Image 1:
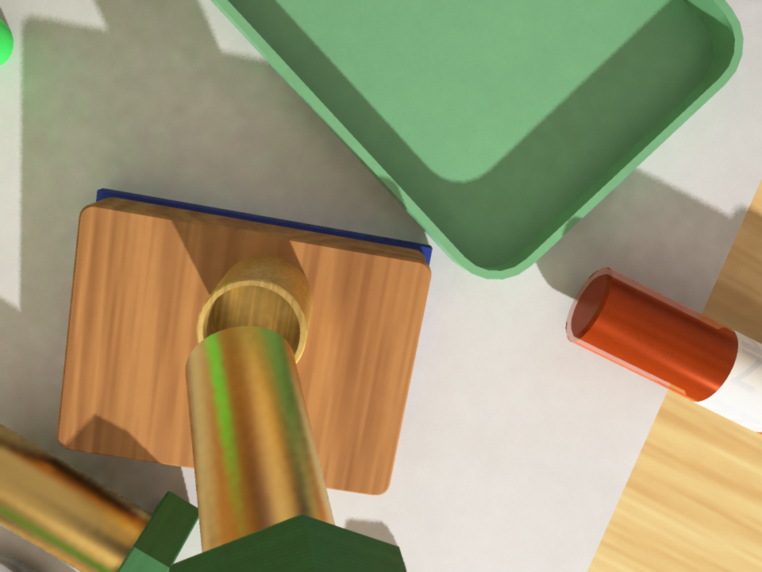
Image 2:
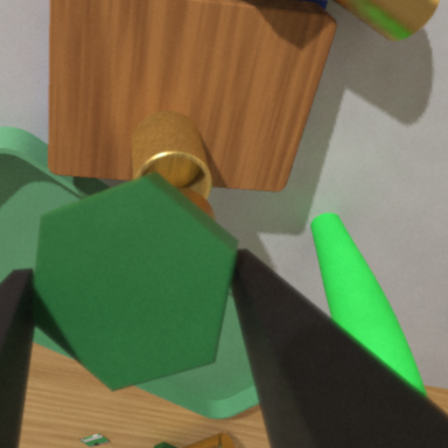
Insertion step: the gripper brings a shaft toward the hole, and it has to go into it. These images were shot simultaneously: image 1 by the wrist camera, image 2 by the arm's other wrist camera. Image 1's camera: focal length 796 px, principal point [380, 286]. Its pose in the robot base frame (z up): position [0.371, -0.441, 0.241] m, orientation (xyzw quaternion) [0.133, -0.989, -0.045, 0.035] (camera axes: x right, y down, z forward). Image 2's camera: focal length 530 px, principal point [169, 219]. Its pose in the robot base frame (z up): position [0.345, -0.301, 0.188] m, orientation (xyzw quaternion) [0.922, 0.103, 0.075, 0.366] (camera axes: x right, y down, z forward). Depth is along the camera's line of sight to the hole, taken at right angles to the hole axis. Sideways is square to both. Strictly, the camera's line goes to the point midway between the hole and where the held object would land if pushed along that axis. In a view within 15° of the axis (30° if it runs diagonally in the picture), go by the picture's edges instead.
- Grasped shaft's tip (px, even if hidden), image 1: [239, 359]
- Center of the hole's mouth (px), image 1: [251, 332]
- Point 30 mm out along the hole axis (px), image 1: [233, 374]
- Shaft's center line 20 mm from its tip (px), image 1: [251, 432]
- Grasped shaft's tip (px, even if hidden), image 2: [179, 223]
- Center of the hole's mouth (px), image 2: [173, 186]
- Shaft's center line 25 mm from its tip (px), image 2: [164, 241]
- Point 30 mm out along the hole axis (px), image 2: [182, 244]
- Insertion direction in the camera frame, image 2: [-0.08, -0.59, 0.80]
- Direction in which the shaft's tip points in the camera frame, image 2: [0.16, -0.18, 0.97]
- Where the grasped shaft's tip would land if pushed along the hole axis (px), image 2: [173, 186]
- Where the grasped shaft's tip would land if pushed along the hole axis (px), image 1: [251, 333]
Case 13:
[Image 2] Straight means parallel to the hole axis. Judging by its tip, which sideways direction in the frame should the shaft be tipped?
Left
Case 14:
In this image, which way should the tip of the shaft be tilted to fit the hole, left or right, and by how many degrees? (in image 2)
Left, 9.9 degrees
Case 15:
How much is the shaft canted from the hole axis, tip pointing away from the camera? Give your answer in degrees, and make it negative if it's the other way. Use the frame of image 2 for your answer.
28.2
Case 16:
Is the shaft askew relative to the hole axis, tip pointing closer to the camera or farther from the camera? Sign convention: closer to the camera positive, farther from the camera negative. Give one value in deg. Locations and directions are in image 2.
-28.2
